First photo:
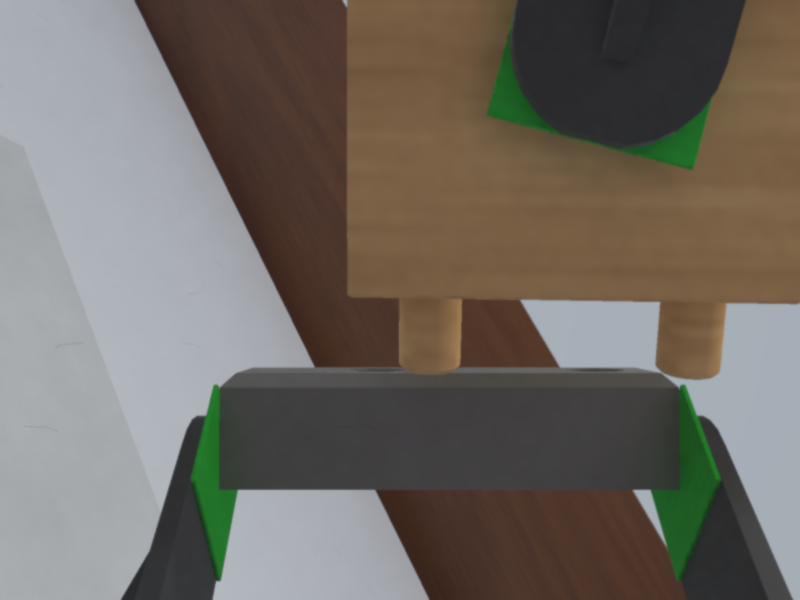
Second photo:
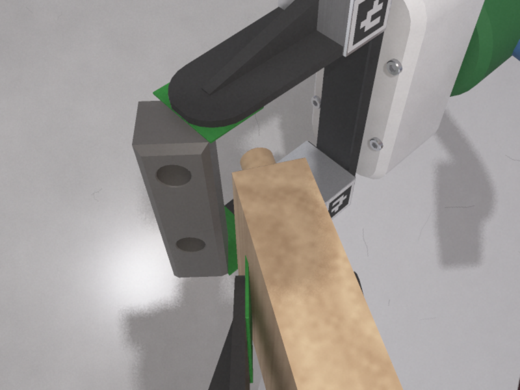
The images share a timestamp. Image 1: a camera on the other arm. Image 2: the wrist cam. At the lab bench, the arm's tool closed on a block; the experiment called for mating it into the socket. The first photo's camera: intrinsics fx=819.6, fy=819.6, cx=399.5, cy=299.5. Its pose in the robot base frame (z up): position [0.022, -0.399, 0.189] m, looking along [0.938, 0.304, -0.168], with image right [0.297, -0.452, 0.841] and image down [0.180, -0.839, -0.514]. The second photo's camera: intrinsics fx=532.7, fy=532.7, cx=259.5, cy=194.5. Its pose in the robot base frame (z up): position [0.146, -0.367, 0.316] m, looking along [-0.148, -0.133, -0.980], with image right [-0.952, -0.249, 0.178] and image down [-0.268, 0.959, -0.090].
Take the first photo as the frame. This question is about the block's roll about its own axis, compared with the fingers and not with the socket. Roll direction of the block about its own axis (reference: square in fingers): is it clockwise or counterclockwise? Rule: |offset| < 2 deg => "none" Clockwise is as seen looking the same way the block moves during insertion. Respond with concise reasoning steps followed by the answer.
Across its leading end, its midline runs from (399, 366) to (716, 372)
Square in the fingers, that would run from (399, 368) to (715, 371)
So it's rolled about 1° clockwise
=> none
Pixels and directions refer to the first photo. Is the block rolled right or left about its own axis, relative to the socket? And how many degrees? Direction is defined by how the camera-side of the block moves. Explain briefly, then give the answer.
Across its leading end, its midline runs from (399, 366) to (716, 372)
Matched to the socket, that would run from (399, 368) to (715, 371)
So it's rolled about 1° left
=> left, 1 deg
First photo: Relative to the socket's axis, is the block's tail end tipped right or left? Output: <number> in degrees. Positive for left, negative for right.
-3
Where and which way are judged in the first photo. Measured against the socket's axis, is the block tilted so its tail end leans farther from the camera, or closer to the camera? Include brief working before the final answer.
If it were straight, the block would be seen about 87° from end-on
It's seen about 74° from end-on
Its tail end leans 87 - 74 = 13° closer to the camera, so its leading end points farther from the camera
=> closer
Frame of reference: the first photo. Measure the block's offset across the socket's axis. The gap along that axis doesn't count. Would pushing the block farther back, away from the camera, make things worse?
No
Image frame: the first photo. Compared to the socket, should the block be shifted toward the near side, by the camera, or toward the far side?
Toward the far side, 18.3 mm.
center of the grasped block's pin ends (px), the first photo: (557, 369)
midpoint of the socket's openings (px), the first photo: (485, 369)
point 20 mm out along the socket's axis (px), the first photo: (484, 236)
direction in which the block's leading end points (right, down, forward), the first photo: [-0.01, 0.98, 0.21]
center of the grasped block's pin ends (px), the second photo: (256, 199)
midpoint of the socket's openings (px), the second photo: (183, 214)
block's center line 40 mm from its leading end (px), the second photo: (304, 348)
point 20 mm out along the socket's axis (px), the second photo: (178, 282)
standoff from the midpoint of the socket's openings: 1.2 mm
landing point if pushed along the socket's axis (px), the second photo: (256, 195)
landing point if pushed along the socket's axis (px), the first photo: (557, 379)
